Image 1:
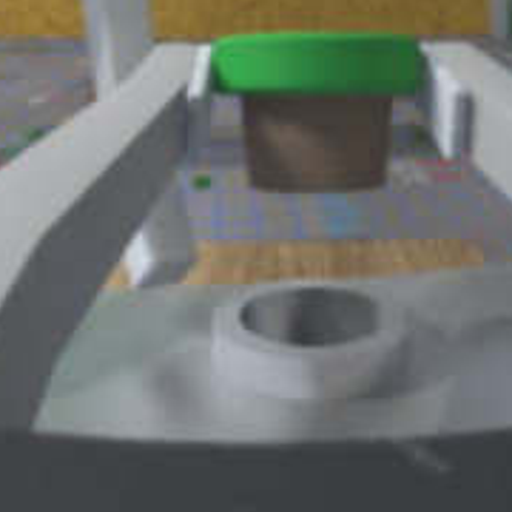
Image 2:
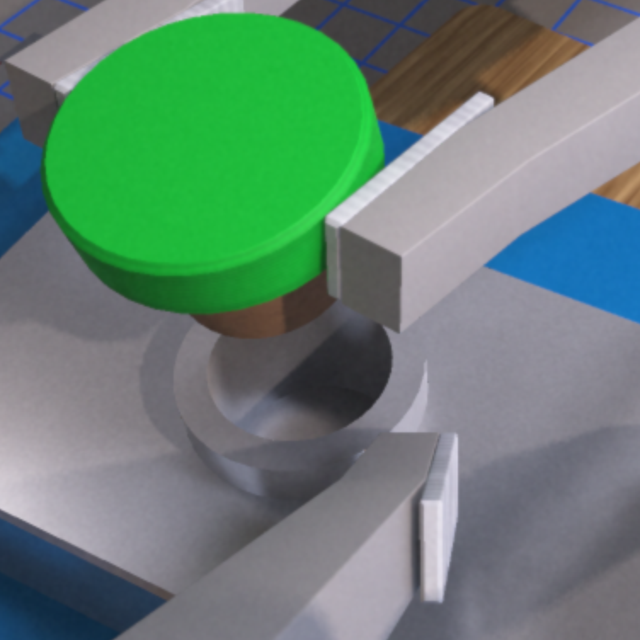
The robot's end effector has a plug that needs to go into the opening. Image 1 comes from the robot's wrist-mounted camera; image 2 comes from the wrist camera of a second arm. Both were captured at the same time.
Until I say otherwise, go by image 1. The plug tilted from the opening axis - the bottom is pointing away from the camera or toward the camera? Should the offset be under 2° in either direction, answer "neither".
toward

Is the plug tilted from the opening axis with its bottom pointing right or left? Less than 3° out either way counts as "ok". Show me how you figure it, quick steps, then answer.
Bottom at [317, 186]
20 mm back along its center line: [316, 76]
If it were straight, that would be at [318, 77]
The difference has a component of 1.6 px left
At about 5.58 px/mm, that's 1.6 / 5.58 = 0.3 mm
Its tail end leans asin(0.3 / 20) = 1° that way, so its bottom points right
Answer: ok

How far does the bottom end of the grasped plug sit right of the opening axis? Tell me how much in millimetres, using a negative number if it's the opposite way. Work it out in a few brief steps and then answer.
Bottom at [317, 186], opening at [313, 314]
Gap along the axis ≈ 25.0 mm
Pushed straight in, it lands at [315, 311]
Its miss has a component of 1.8 px right
Scale that way ≈ 5.38 px/mm
Offset = 1.8 / 5.38 = 0.3 mm
Answer: 0.3

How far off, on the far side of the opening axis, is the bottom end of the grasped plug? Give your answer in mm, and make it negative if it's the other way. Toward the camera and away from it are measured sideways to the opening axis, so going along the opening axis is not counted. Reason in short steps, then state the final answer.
Image 1: bottom at [317, 186], opening at [313, 314]
Image 2: bottom at [265, 257], opening at [300, 362]
Let g be the gap along the axis, d the offset away from image 1's camera, and s the offset to the right in image 1
s ≈ 0.3 mm
In image 1 it looks 23.4 mm out along the axis: 0.91 g + 0.41 d = 23.4
In image 2 it looks -1.5 mm across the axis (right is positive): -0.79 d - 0.61 s = -1.5
Solving: g = 25.0 mm, d = 1.7 mm
Answer: 1.7
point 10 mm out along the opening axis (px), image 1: [314, 265]
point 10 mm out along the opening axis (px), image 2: [291, 321]
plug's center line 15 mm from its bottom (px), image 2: [233, 189]
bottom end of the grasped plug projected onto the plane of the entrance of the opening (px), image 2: [291, 368]

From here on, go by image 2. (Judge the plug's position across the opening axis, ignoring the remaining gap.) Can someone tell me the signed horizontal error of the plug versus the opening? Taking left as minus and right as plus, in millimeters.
-1.5 mm

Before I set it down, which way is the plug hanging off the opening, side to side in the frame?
Left
